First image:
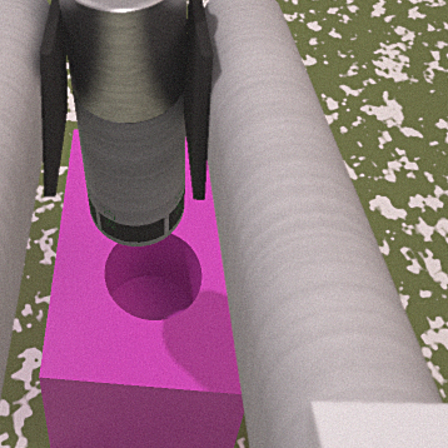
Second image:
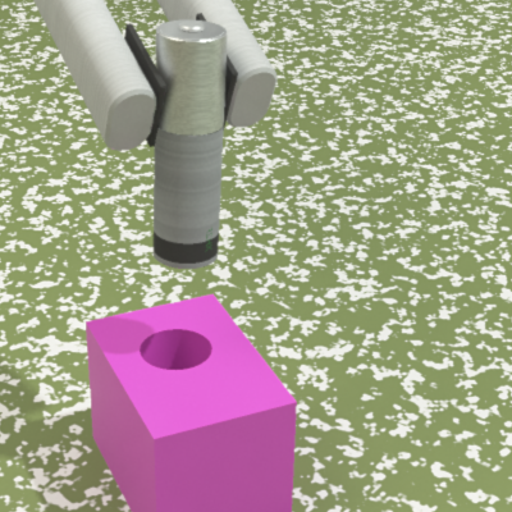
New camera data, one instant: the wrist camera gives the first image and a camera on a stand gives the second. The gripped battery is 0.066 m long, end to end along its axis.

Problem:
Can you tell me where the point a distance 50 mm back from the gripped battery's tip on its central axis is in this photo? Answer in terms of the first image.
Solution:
(125, 32)

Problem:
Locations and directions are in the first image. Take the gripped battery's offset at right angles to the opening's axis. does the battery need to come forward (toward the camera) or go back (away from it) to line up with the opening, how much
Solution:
back, 1.4 mm

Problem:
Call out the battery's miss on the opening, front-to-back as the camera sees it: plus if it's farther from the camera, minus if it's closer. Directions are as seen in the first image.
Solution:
-1.4 mm

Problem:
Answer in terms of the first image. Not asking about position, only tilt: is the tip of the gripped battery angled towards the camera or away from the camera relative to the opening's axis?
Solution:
Away

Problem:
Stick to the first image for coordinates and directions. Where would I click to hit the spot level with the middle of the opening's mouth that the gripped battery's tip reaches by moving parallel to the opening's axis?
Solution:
(134, 278)

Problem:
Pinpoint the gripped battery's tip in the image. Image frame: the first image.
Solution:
(136, 203)

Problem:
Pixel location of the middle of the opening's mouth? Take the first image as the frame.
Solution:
(153, 273)

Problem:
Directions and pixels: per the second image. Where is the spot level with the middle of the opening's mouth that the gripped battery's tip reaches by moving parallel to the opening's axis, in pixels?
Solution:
(186, 343)

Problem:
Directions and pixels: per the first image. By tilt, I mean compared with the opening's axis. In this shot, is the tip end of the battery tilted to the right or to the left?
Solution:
It's tilted to the right.

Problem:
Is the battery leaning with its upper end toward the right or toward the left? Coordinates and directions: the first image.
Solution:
Its upper end is leaning toward the left.

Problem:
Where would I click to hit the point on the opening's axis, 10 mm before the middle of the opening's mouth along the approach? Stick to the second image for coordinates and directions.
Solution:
(175, 320)

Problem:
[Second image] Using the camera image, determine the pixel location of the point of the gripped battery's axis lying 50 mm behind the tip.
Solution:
(190, 85)

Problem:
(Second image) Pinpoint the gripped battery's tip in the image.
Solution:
(185, 254)

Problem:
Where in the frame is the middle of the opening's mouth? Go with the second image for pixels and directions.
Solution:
(175, 349)

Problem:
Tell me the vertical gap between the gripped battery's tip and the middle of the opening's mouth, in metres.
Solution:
0.0303 m

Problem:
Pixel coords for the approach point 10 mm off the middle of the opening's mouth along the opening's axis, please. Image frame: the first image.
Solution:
(154, 250)

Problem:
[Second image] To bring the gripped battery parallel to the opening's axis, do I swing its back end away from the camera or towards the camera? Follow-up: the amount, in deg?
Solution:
Towards, 3°
